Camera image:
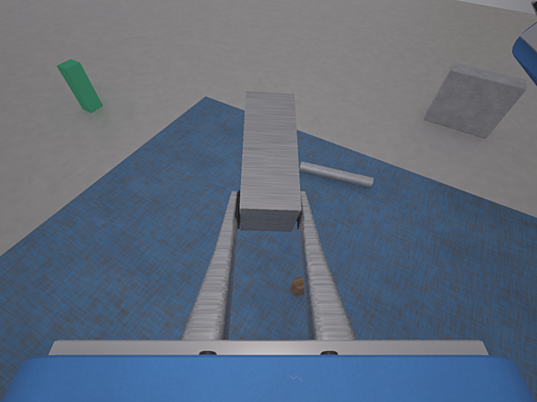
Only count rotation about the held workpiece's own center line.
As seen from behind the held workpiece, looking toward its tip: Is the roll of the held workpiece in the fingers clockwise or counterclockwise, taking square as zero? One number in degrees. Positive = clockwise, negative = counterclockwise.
4
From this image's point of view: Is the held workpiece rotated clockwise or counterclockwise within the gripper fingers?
clockwise
